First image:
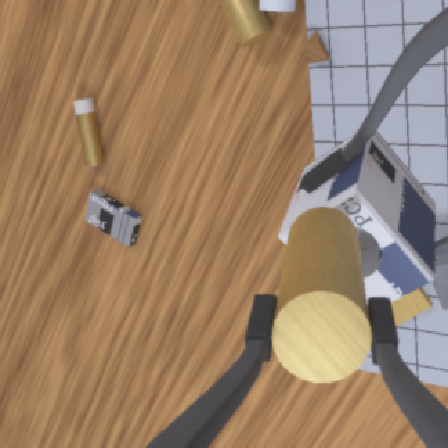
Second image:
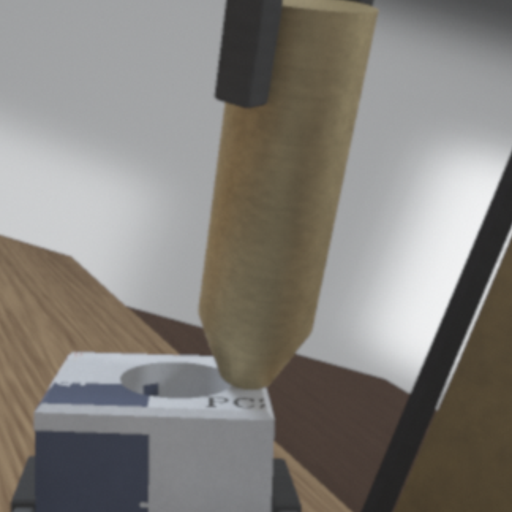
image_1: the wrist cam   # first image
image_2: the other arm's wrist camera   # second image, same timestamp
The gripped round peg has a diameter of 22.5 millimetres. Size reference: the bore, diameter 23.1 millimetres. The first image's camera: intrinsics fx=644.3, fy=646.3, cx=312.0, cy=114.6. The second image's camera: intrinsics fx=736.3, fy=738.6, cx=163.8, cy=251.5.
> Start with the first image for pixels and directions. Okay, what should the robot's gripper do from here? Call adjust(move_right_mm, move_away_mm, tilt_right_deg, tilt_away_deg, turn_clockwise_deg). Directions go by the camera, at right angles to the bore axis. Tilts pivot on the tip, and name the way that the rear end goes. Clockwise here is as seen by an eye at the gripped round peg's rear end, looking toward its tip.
adjust(10.4, 9.5, -6, 16, 0)
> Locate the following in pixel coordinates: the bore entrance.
(348, 253)
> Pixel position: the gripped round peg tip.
(323, 225)
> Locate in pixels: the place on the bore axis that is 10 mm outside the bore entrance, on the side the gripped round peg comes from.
(344, 271)
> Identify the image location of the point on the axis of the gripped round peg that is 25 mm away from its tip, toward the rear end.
(323, 255)
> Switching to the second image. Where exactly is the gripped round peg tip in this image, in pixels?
(245, 374)
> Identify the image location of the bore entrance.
(176, 378)
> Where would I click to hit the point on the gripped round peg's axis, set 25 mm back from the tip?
(264, 263)
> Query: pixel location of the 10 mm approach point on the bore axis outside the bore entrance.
(177, 331)
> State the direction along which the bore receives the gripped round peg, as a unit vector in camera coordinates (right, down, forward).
[-0.02, 0.99, 0.16]
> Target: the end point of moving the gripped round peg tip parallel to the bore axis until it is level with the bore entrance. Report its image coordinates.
(245, 382)
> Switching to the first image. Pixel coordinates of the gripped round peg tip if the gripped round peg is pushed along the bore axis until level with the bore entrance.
(324, 223)
